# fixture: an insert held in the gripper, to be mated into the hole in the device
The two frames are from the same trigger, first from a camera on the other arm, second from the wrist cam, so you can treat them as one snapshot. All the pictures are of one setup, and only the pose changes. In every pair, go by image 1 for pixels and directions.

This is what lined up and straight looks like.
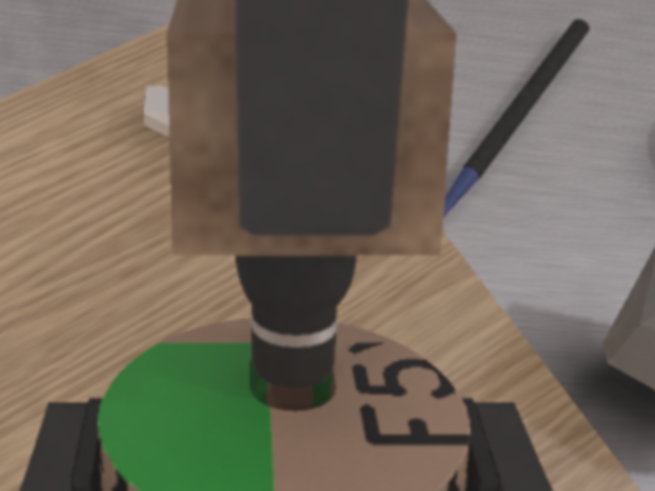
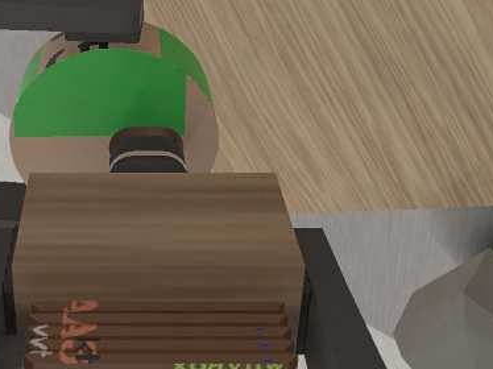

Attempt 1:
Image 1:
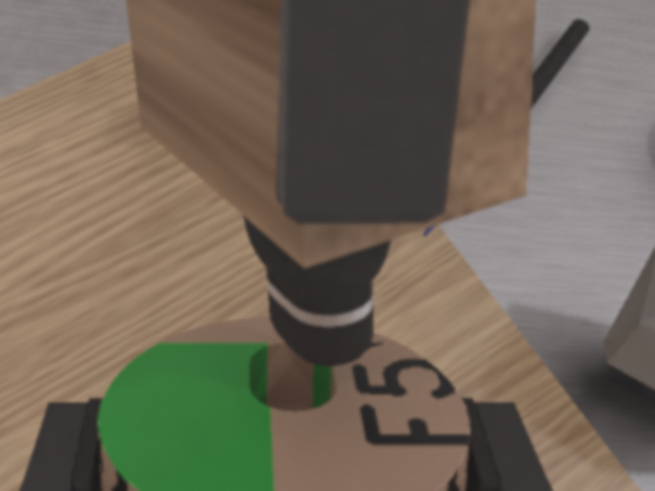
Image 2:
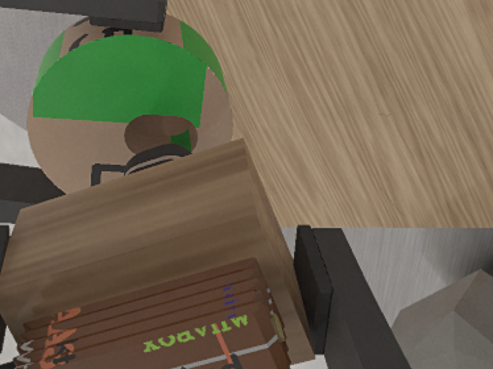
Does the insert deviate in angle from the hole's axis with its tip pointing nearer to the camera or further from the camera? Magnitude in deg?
4° further

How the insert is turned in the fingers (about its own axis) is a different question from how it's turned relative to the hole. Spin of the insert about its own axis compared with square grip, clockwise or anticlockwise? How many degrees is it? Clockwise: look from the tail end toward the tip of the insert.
22° anticlockwise

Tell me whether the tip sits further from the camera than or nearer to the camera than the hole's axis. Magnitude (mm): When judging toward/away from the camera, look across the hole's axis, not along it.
0 mm
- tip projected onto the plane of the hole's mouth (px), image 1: [319, 374]
